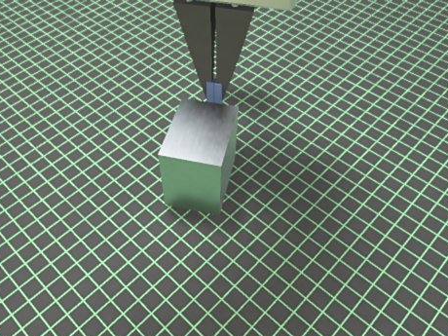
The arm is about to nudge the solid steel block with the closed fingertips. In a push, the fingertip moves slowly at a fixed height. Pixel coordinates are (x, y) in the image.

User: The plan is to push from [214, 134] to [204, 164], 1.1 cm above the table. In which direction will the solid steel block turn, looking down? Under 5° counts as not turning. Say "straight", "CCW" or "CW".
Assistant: straight
